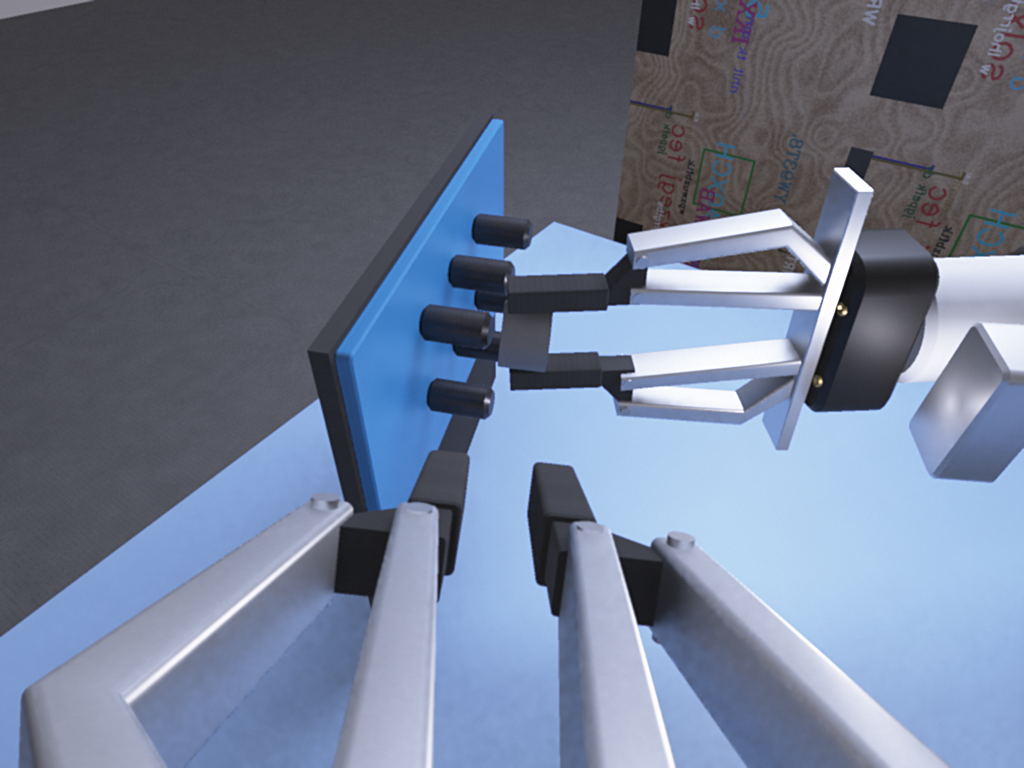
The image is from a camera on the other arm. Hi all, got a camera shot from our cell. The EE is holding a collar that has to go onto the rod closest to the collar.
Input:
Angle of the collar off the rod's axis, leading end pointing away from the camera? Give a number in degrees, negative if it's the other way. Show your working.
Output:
If it were straight, the collar would be seen about 79° from end-on
It's seen about 89° from end-on
Its back end leans 89 - 79 = 10° farther from the camera, so its leading end points closer to the camera
=> -10
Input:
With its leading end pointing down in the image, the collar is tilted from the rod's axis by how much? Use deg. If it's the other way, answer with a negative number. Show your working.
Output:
Leading end at [501, 333]
10 mm back along its center line: [526, 336]
If it were straight, that would be at [525, 337]
The difference has a component of 0.6 px up in the image
At about 2.51 px/mm, that's 0.6 / 2.51 = 0.2 mm
Its back end leans asin(0.2 / 10) = 1° that way, so its leading end points down in the image
=> 1
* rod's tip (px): [490, 331]
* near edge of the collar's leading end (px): [500, 333]
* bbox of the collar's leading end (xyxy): [497, 300, 505, 366]
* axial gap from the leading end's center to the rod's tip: 4.4 mm
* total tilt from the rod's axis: 10 degrees
